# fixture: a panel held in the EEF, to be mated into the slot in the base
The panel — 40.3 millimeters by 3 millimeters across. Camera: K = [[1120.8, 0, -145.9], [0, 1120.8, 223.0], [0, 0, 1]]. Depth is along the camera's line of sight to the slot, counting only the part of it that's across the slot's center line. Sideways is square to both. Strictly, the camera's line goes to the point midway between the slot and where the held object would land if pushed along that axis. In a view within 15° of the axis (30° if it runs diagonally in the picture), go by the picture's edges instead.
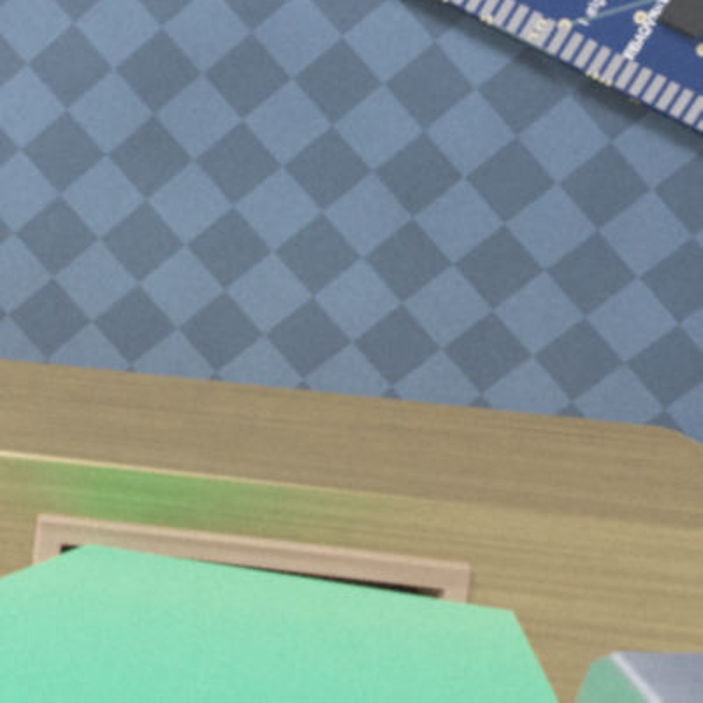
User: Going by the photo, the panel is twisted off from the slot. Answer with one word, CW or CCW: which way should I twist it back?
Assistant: CW
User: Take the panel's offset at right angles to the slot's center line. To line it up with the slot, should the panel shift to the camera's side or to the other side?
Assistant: the other side
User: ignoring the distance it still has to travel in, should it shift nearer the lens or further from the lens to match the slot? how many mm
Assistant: further from the lens, 1.4 mm
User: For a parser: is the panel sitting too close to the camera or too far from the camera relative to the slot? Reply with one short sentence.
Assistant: It is too close to the camera.
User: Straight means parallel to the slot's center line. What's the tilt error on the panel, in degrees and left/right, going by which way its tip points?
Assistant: 9.5° right
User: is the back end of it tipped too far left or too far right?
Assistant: left
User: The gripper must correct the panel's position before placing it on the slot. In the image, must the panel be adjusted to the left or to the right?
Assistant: To the left
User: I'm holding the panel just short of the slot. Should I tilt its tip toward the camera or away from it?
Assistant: Toward the camera.
